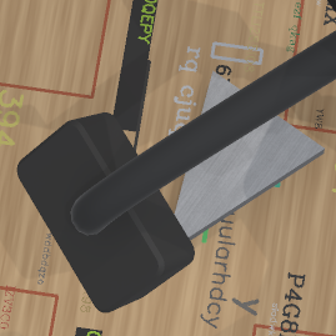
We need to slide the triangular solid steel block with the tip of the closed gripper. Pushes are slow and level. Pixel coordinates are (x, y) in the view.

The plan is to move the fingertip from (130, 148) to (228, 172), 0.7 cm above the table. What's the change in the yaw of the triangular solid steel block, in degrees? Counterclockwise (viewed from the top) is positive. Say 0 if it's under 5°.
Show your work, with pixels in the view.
In the view, it goes mostly right.
The center of mass is at (234, 159).
The push's line passes below the center of mass.
Pushing right, below the center of mass, turns it counterclockwise.
Answer: 32
